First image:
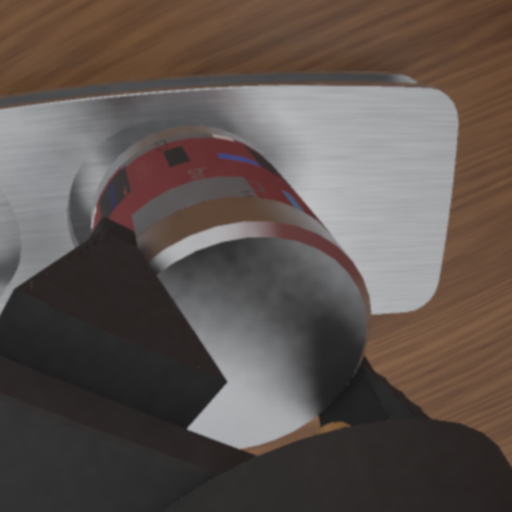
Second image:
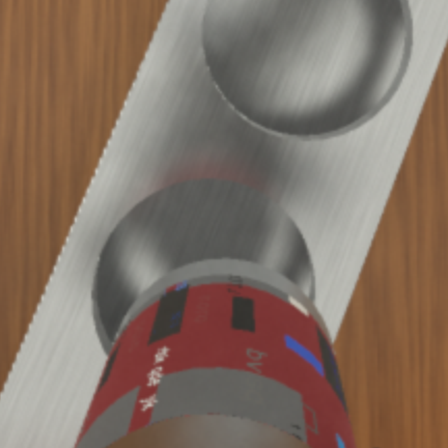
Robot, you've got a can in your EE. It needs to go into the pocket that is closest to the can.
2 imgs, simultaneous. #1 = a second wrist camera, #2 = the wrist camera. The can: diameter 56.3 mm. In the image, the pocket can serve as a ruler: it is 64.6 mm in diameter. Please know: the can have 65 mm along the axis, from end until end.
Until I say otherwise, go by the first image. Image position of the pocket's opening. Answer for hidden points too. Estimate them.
[166, 217]
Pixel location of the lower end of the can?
[188, 218]
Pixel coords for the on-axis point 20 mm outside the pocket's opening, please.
[169, 242]
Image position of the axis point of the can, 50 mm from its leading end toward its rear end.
[227, 315]
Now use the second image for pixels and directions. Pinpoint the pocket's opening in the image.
[205, 292]
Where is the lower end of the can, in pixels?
[223, 365]
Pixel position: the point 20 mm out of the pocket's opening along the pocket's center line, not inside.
[205, 331]
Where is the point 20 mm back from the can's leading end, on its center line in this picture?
[219, 429]
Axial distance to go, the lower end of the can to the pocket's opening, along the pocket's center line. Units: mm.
20.3 mm
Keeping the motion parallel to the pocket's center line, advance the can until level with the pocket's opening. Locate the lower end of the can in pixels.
[221, 321]
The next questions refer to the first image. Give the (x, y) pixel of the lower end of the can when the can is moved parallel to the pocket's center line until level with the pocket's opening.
[183, 194]
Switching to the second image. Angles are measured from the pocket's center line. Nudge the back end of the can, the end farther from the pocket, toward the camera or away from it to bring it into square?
Toward the camera
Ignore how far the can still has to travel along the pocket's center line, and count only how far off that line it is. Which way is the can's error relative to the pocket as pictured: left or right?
Right
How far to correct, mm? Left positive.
4.2 mm
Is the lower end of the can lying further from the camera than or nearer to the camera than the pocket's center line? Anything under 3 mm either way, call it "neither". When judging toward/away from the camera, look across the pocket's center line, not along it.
further
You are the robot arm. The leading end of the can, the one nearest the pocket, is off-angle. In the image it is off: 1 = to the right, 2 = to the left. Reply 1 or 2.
1
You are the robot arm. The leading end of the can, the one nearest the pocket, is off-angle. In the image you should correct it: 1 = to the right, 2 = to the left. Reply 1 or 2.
2
